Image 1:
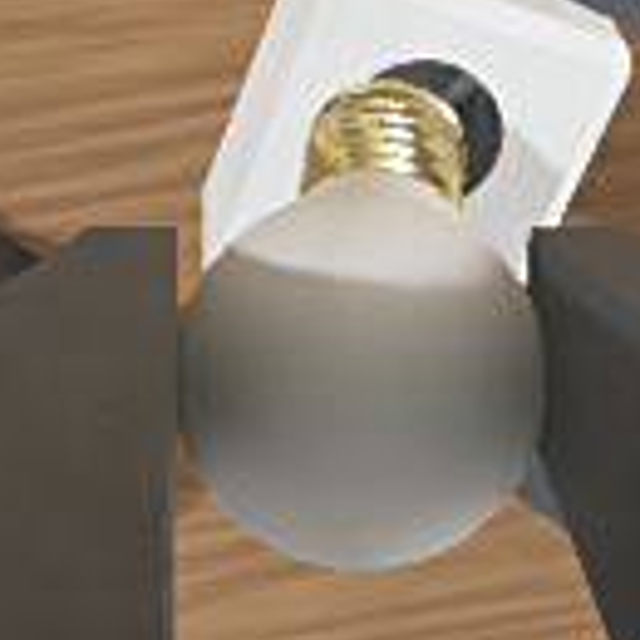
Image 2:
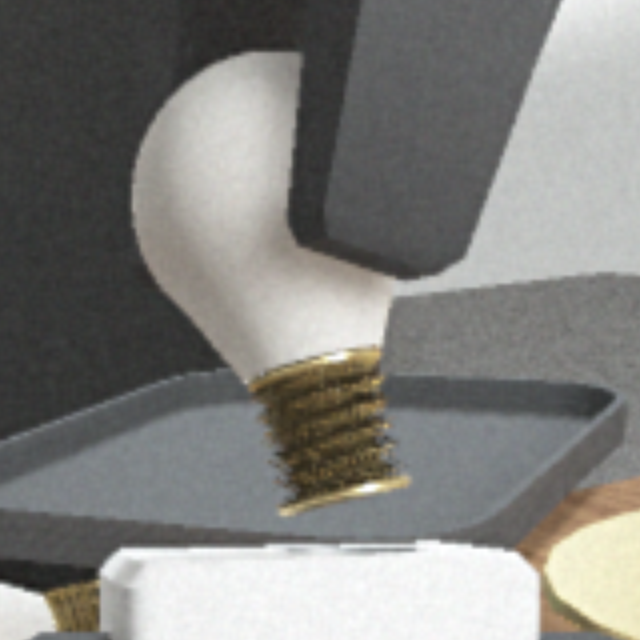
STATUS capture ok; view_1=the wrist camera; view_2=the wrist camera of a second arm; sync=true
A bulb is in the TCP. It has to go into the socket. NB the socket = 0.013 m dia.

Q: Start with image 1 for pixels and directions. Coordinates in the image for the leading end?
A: (386, 142)
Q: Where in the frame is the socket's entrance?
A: (420, 136)
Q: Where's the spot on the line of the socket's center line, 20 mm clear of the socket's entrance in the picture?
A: (453, 261)
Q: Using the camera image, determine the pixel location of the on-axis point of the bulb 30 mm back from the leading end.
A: (354, 416)
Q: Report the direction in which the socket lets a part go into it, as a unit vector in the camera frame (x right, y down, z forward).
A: [-0.04, -0.44, 0.90]
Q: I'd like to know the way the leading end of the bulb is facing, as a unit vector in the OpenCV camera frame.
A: [0.11, -0.58, 0.80]
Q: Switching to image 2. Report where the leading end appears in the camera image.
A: (345, 501)
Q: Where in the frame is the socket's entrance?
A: (351, 549)
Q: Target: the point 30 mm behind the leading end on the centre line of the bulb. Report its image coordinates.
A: (261, 158)
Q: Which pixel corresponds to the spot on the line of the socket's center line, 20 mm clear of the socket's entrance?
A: (349, 307)
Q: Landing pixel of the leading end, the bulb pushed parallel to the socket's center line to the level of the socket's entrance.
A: (345, 547)
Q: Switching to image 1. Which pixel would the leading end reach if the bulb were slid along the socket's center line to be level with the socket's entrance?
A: (381, 120)
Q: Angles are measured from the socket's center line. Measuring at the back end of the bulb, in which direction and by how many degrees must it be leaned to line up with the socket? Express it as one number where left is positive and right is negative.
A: -10.9°
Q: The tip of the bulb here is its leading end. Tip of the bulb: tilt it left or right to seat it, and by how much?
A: Left by 10.9°
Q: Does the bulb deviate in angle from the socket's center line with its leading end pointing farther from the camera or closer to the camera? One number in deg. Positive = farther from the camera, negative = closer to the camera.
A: -7.4
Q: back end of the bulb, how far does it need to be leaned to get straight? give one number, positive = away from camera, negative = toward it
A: -7.4°
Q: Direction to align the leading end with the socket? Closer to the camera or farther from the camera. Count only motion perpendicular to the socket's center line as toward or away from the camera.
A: farther
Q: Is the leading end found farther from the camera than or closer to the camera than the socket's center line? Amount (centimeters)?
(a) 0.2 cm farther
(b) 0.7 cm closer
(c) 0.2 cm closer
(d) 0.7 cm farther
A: c
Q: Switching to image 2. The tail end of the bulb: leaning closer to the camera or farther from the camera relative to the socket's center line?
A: farther
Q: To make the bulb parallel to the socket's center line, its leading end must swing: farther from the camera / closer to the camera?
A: farther
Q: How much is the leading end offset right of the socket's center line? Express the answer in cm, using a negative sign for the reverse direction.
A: -0.1
